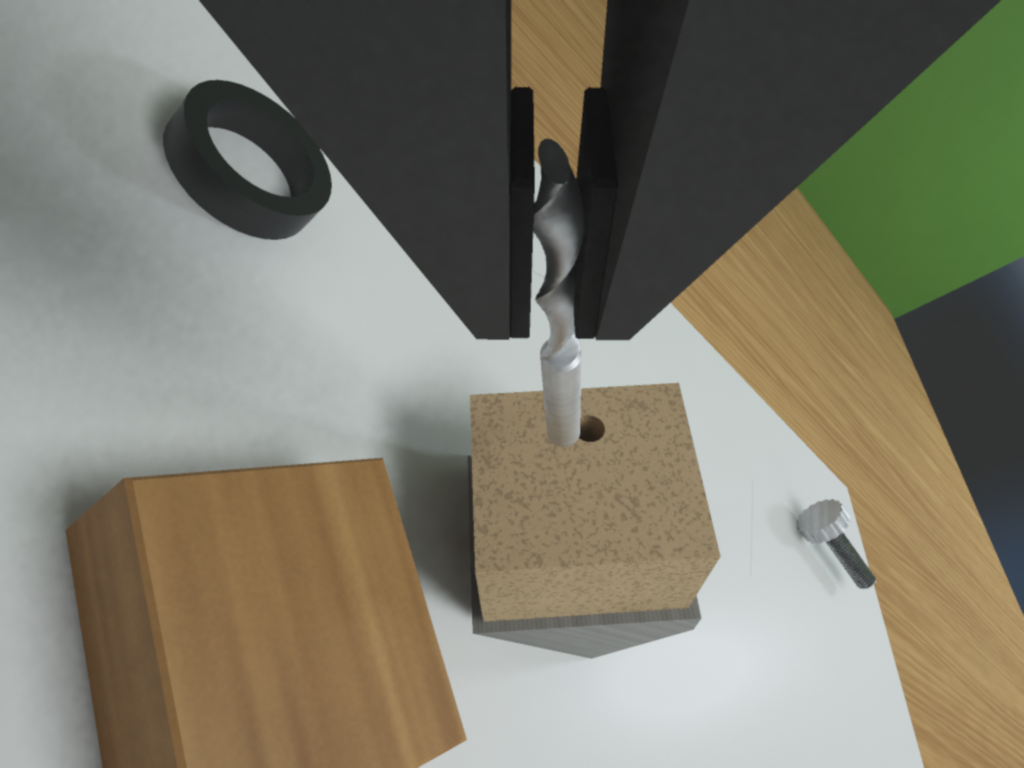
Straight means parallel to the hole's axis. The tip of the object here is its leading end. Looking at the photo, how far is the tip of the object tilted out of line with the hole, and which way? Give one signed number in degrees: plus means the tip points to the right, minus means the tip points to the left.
2.3°

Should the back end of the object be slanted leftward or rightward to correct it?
It should be slanted rightward.

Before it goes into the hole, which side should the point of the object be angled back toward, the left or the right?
It should be angled back toward the left.

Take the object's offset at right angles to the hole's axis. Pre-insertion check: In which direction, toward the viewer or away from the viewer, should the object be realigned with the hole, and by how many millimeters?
Away from the viewer, 8.6 mm

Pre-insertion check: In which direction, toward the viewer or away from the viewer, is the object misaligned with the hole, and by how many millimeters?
Toward the viewer, 8.6 mm

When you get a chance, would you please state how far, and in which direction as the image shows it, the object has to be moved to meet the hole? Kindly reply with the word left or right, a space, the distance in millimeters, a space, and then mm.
right 4.2 mm

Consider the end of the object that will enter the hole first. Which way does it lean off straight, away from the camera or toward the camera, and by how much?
Away from the camera, 9.3°
